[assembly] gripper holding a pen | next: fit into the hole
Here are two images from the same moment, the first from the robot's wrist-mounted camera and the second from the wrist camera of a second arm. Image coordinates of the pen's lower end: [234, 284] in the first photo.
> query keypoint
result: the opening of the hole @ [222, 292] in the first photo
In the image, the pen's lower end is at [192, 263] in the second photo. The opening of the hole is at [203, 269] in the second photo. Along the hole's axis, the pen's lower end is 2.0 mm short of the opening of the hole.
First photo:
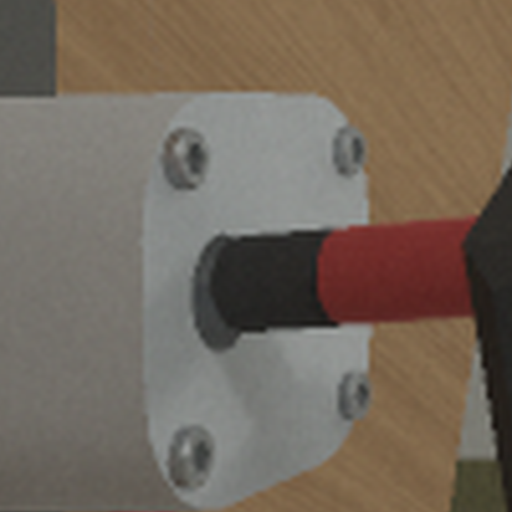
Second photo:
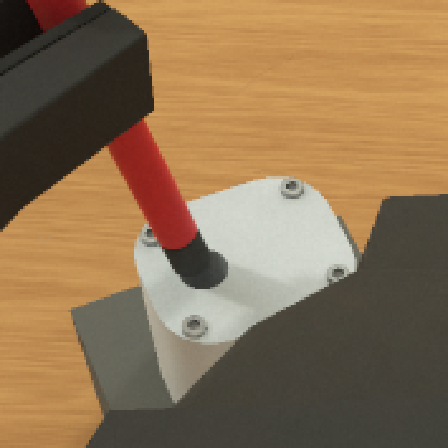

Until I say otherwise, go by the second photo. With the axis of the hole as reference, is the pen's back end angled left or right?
Left
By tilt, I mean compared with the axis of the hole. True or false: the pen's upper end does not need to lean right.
false
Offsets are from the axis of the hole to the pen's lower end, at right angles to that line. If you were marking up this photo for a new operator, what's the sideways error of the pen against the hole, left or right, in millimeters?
Left, 2 mm
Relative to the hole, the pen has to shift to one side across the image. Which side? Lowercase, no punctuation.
right
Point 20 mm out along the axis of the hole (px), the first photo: [451, 289]
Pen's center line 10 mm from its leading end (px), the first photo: [338, 276]
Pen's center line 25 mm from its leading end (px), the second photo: [153, 187]
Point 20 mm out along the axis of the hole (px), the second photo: [193, 208]
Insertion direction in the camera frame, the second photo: [-0.04, 0.49, 0.87]
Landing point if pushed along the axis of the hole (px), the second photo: [193, 269]
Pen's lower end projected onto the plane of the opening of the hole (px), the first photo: [211, 285]
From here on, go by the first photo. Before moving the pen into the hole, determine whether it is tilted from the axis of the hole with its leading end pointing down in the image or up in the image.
Down
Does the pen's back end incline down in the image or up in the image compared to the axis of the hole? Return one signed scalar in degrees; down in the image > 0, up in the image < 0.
-3
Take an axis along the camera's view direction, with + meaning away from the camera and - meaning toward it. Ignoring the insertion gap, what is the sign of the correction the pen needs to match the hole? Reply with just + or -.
+
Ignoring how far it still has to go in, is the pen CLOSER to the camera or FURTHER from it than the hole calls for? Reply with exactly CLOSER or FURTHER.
CLOSER
